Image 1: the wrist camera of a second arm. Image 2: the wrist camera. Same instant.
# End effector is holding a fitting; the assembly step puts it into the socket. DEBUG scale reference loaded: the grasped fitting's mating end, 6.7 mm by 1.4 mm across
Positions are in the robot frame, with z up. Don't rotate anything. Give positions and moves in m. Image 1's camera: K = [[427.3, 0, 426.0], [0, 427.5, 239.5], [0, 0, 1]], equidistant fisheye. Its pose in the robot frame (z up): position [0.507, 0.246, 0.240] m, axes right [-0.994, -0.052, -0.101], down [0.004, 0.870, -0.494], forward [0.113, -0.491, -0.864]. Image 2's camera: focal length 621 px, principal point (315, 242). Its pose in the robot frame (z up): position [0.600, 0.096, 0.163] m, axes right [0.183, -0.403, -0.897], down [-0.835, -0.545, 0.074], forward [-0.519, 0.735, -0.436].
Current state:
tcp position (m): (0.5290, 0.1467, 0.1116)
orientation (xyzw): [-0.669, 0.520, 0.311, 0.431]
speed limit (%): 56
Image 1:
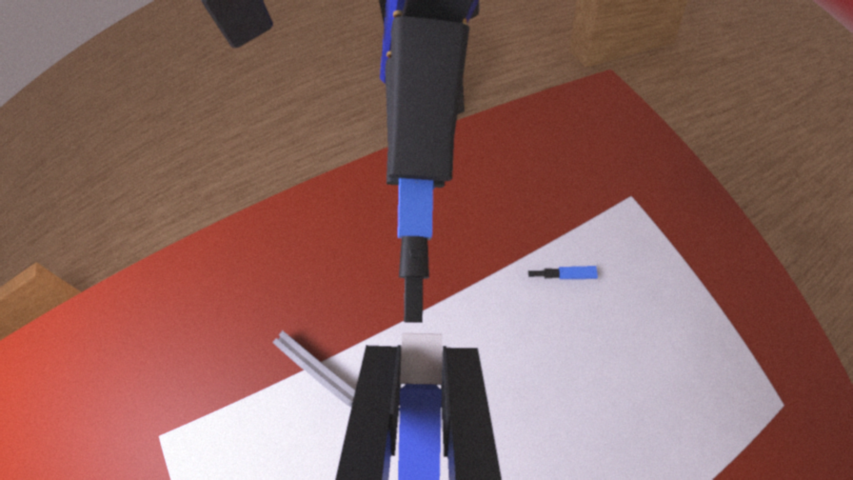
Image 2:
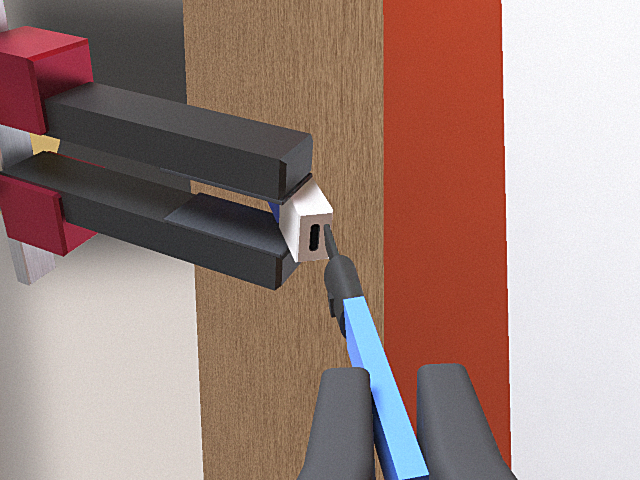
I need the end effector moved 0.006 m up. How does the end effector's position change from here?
(0.0000, 0.0000, 0.0060)
